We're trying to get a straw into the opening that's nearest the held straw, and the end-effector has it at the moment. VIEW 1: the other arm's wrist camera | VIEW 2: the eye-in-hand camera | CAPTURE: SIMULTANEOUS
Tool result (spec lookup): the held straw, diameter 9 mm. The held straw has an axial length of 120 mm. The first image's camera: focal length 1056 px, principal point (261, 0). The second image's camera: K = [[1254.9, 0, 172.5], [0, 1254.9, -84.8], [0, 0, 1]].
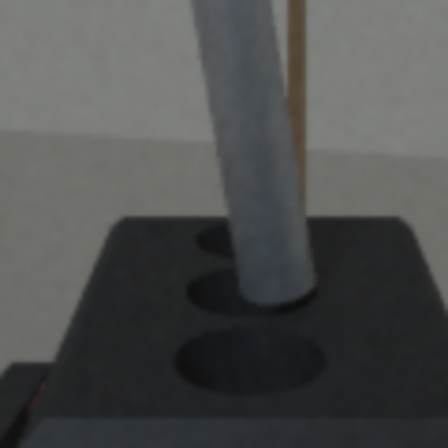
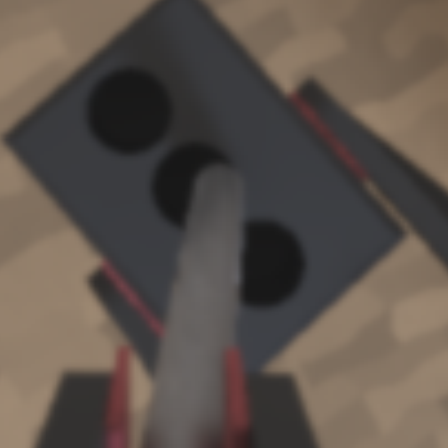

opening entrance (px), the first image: (251, 290)
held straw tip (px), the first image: (278, 285)
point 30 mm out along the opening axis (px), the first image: (251, 48)
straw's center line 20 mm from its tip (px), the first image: (251, 126)
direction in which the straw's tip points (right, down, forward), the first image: [0.16, 0.97, 0.19]
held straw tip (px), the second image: (219, 189)
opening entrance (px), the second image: (194, 186)
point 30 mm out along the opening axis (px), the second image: (196, 207)
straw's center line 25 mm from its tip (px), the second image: (214, 231)
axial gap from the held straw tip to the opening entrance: 0.0019 m
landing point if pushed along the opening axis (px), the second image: (219, 188)
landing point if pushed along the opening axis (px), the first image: (278, 301)
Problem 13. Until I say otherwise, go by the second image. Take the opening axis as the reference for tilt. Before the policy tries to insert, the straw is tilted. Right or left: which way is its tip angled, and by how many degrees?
Right, 3.9 degrees
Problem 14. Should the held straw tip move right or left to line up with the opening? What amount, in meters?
0.0045 m left
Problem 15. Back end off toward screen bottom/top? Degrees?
Toward screen bottom, 9.1°
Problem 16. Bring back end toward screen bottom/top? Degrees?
Toward screen top, 9.1°
